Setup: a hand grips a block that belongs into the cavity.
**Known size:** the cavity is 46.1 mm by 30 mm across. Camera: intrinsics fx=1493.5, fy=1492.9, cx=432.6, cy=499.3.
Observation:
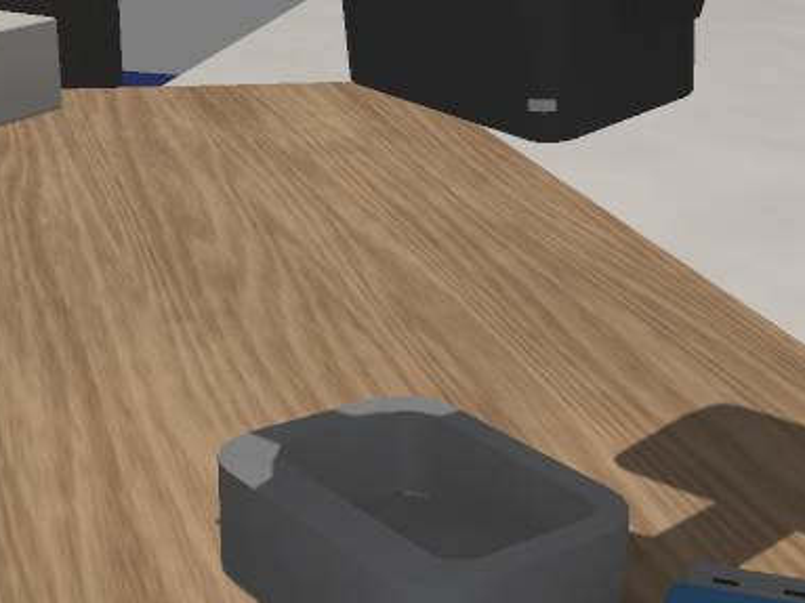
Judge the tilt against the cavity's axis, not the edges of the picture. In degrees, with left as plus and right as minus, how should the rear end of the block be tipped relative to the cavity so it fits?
-6.4°

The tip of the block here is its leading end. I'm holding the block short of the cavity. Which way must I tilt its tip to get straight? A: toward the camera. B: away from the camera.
A

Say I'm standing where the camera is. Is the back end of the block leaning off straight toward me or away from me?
Toward

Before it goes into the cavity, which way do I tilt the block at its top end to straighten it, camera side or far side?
Far side

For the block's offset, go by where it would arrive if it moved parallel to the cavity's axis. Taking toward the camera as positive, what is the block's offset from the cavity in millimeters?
-7 mm

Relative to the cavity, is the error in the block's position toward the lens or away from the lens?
Away from the lens

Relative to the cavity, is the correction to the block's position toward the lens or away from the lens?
Toward the lens

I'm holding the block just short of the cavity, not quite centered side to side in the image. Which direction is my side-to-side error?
Rightward.
